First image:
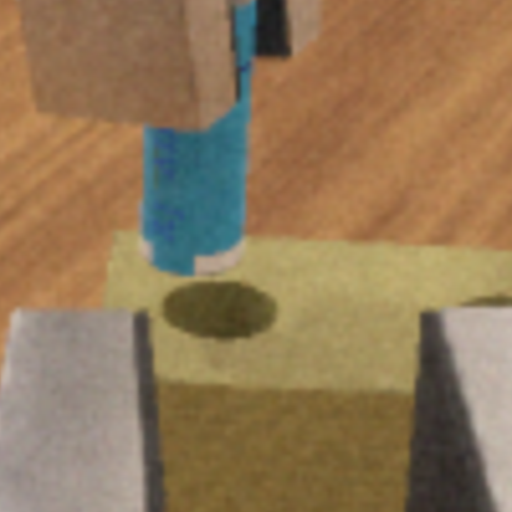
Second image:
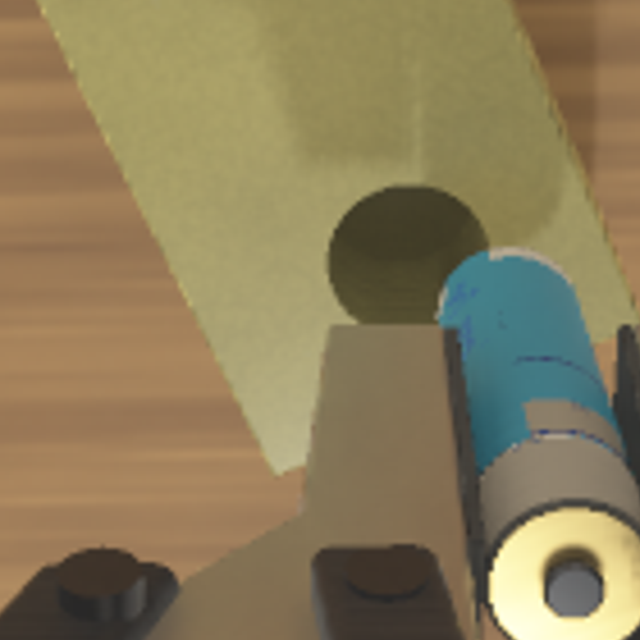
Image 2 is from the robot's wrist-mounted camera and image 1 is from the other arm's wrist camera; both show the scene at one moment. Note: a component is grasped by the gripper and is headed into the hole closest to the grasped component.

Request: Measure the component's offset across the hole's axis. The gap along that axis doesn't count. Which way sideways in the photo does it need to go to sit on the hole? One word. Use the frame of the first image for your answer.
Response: right
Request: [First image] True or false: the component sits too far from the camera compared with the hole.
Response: False
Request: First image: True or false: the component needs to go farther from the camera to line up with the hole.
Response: True
